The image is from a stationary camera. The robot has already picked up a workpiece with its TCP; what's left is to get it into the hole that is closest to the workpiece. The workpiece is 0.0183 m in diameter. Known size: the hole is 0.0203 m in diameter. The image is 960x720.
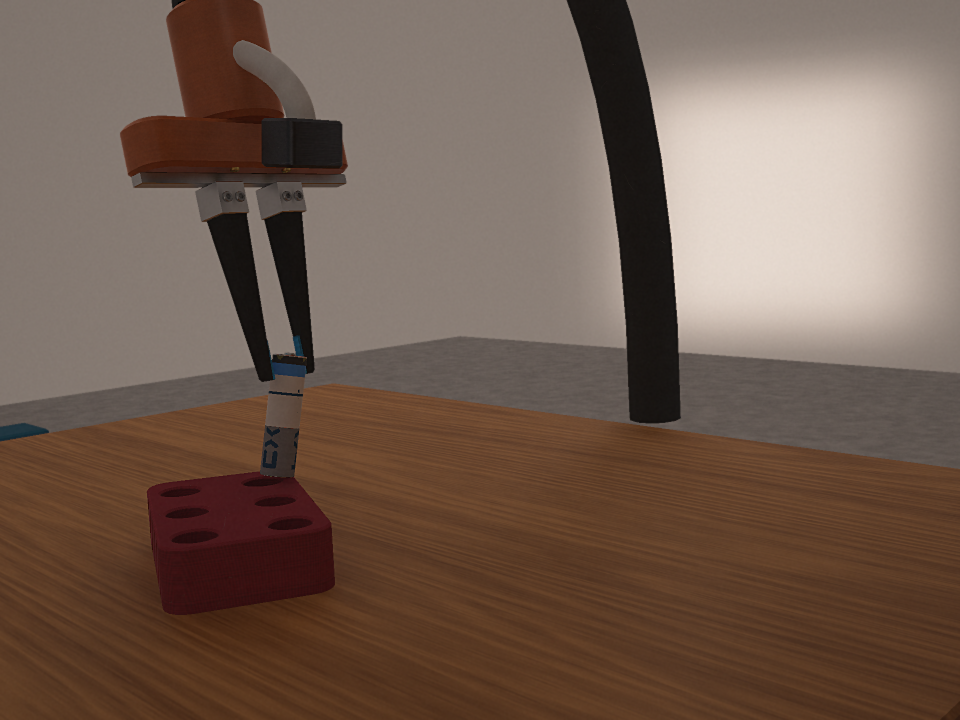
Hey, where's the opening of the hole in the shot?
[262, 481]
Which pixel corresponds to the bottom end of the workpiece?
[277, 475]
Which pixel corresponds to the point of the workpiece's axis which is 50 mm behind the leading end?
[287, 382]
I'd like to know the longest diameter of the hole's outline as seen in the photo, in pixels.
39 px
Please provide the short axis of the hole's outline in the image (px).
9 px
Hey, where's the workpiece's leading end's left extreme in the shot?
[259, 474]
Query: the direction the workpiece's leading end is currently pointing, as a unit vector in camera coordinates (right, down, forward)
[-0.10, 0.99, -0.03]
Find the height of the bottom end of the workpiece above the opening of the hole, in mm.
2.9 mm
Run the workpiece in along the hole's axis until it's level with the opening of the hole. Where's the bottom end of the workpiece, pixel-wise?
[277, 480]
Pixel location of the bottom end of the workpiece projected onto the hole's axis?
[262, 475]
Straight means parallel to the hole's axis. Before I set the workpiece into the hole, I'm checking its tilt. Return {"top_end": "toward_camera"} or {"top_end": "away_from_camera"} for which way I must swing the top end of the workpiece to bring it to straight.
{"top_end": "toward_camera"}
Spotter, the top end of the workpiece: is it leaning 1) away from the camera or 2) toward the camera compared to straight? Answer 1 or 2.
1
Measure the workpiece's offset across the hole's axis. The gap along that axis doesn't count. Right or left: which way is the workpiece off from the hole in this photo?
It's off to the right.
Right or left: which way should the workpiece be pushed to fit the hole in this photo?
It should be pushed to the left.
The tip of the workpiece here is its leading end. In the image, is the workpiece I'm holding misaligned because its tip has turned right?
No
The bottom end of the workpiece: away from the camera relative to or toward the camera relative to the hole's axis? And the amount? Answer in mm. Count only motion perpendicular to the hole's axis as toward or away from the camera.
Unclear from this view: somewhere between 11.0 mm toward and 1.0 mm toward. A closer look or another angle would help.
